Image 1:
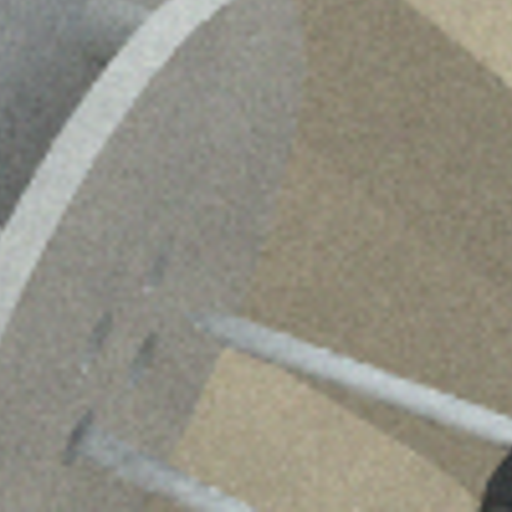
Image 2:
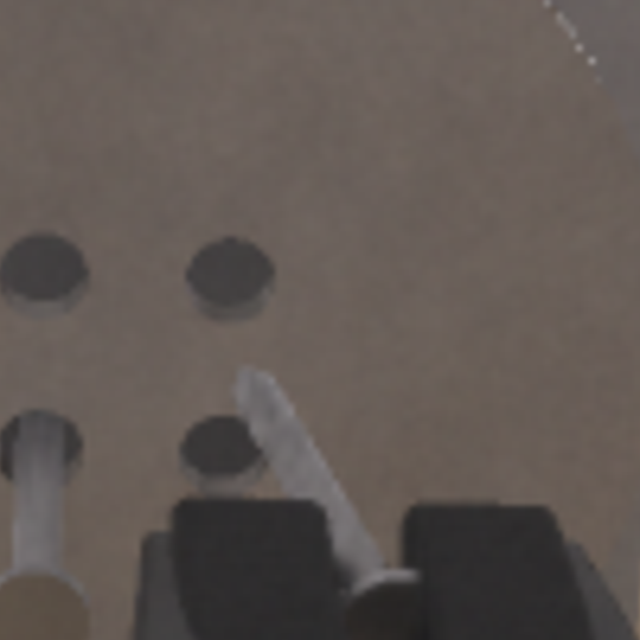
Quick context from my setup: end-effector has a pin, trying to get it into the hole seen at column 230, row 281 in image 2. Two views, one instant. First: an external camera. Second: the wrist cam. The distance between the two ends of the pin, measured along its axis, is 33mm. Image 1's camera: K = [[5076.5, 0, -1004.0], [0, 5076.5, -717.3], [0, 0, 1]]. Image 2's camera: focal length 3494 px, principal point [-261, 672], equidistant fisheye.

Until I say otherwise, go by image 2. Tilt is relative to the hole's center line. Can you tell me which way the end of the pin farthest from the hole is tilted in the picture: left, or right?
Right

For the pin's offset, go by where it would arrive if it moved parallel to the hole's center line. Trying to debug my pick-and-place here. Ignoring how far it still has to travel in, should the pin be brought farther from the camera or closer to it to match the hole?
Closer

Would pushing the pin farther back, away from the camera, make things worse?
Yes

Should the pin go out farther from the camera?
No
